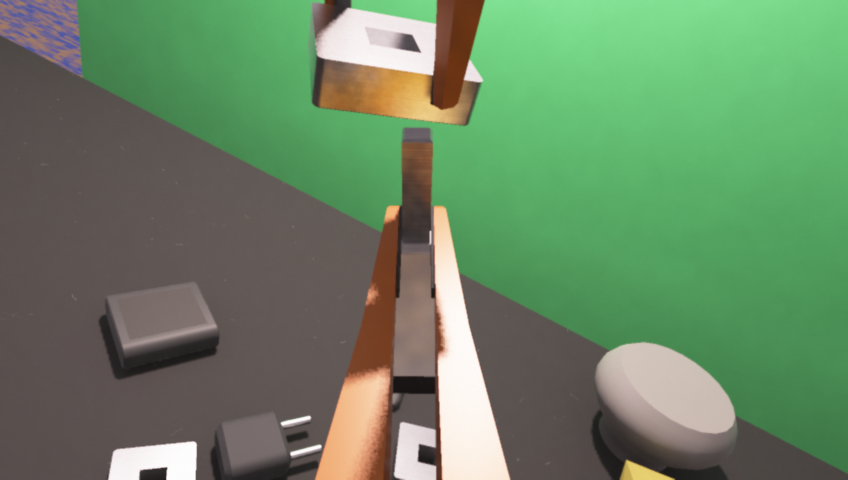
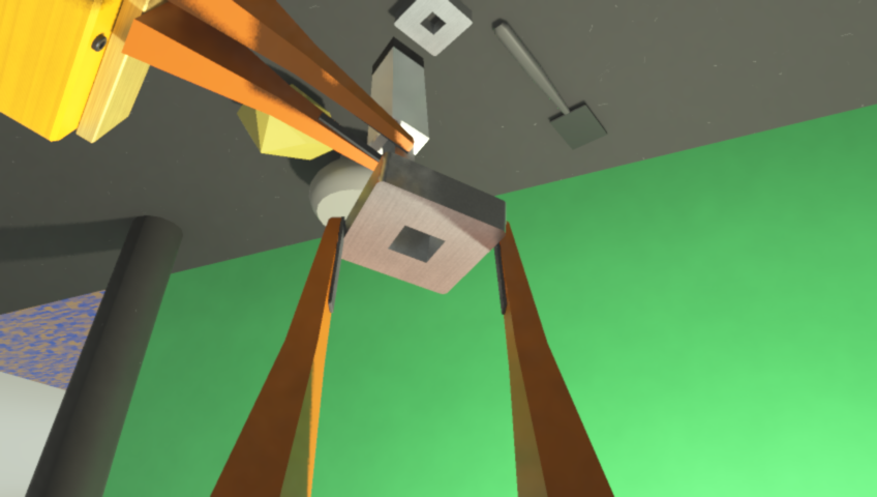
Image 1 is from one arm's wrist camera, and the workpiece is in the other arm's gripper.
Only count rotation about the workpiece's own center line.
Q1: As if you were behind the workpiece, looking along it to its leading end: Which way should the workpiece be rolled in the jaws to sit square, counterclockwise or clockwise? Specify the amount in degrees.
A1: Counterclockwise, 24°

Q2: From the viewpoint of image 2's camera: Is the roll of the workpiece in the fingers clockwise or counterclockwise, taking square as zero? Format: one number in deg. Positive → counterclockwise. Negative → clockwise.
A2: -24

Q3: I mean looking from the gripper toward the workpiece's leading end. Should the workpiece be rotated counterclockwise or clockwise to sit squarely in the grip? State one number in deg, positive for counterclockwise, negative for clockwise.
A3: +24
